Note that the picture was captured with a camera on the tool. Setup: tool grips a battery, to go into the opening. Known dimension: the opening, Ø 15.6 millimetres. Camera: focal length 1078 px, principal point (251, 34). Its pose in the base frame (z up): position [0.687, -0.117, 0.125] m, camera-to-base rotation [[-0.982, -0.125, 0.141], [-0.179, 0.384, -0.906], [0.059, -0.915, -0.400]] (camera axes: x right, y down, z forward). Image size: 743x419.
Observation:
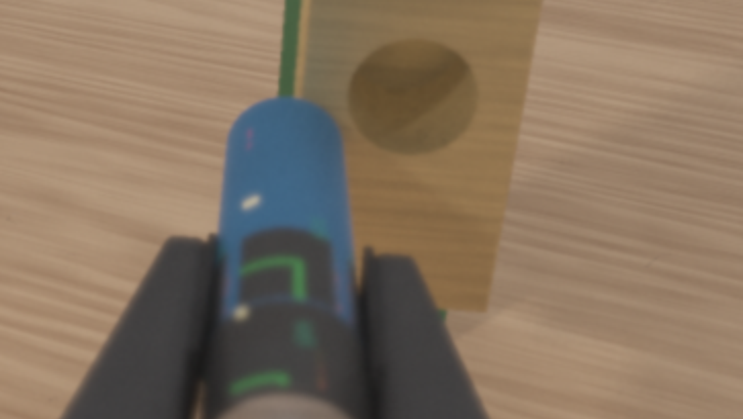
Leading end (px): (284, 147)
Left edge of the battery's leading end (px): (226, 150)
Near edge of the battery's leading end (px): (281, 95)
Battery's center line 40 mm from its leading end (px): (284, 371)
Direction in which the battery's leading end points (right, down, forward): [0.03, -0.40, 0.92]
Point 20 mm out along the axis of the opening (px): (427, 186)

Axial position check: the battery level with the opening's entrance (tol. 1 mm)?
Yes
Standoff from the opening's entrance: 0.4 mm
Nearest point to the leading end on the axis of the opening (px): (412, 99)
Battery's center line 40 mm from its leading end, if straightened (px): (269, 369)
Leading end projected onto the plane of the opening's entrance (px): (284, 145)

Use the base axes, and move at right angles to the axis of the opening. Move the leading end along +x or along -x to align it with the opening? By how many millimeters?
-x, 14.6 mm

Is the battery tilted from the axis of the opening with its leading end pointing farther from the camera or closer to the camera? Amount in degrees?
0°

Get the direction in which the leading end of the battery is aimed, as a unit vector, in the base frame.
[0.15, -0.99, 0.00]

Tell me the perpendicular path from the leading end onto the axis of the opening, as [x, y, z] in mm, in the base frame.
[-14.6, -1.7, 7.8]

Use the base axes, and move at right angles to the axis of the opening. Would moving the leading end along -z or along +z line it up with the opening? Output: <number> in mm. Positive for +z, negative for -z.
7.8

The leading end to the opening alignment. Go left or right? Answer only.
Right

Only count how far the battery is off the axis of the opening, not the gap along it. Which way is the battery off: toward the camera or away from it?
Away from the camera, 5.9 mm.

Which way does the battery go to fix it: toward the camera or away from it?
Toward the camera, 5.9 mm.

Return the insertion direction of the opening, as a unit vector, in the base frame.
[0.12, -0.99, 0.00]

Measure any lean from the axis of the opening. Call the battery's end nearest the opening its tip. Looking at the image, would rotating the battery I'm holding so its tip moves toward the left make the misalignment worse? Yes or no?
Yes

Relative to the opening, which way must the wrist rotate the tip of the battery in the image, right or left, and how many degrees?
Right, 2 degrees
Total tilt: 2°
